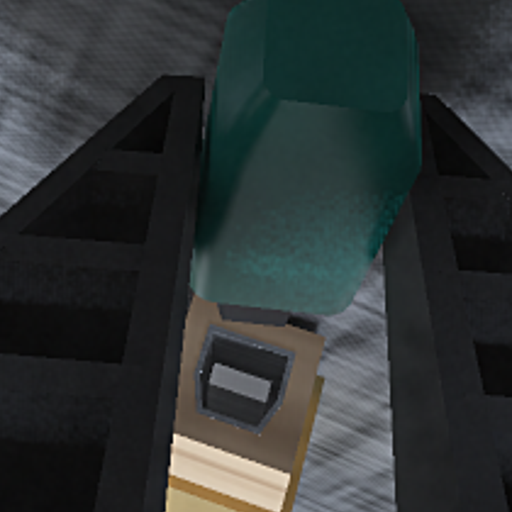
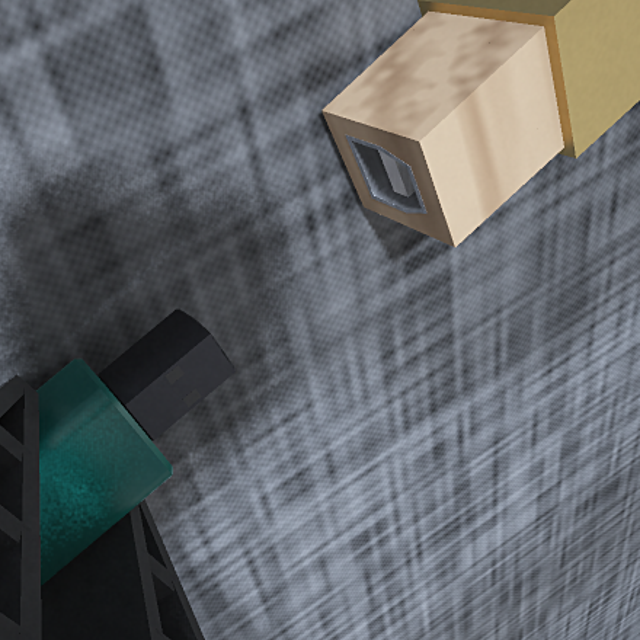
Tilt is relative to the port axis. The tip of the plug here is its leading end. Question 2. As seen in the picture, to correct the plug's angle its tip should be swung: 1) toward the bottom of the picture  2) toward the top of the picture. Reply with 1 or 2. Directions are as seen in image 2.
2
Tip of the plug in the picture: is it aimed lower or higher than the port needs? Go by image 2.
lower
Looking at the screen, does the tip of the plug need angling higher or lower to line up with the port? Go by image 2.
Higher
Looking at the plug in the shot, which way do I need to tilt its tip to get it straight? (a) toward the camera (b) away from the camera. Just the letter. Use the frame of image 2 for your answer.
a
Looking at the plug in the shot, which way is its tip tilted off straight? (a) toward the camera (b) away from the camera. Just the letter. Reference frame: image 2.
b
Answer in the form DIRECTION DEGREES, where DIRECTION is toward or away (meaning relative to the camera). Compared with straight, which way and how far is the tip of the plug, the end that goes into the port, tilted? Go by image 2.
away 3
